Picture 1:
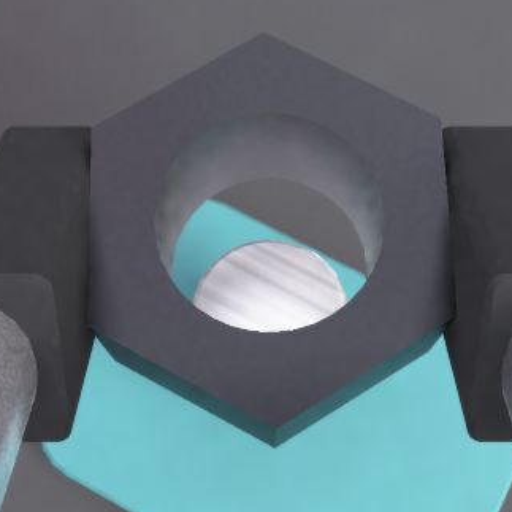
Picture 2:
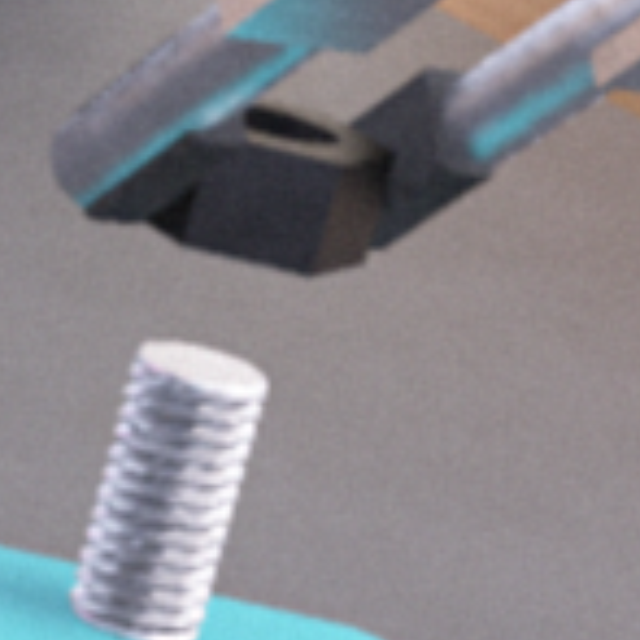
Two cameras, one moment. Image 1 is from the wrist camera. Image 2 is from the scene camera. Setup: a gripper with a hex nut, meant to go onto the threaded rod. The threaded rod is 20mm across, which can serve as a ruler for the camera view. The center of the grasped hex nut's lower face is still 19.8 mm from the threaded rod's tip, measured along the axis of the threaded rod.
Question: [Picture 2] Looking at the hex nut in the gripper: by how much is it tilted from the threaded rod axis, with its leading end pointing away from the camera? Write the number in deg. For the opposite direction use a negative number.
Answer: 0
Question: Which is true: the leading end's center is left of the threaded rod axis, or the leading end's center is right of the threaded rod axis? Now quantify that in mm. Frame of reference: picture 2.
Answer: 0 mm
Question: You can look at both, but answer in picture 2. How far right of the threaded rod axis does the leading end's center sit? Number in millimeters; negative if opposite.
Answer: 0
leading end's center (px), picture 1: (269, 269)
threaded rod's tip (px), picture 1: (268, 312)
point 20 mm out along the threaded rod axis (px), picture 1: (267, 269)
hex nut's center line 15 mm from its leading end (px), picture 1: (269, 225)
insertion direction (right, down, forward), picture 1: [0.00, 0.29, 0.96]
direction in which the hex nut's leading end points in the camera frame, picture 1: [0.00, 0.29, 0.96]
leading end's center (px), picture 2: (239, 235)
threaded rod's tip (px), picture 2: (202, 365)
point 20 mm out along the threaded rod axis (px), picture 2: (238, 234)
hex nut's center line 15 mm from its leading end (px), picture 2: (266, 135)
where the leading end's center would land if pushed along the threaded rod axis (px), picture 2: (203, 365)
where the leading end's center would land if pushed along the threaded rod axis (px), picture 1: (270, 312)
